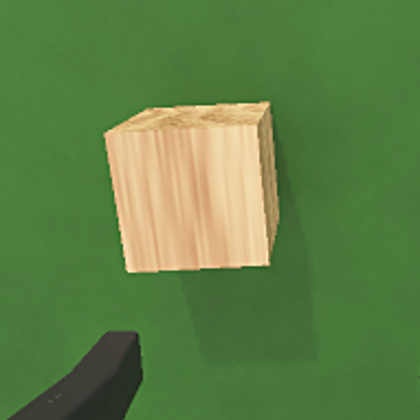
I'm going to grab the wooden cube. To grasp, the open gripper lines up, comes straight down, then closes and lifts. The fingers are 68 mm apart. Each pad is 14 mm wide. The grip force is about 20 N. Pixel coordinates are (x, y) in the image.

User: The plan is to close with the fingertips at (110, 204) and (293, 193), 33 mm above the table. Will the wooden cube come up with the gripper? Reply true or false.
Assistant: true
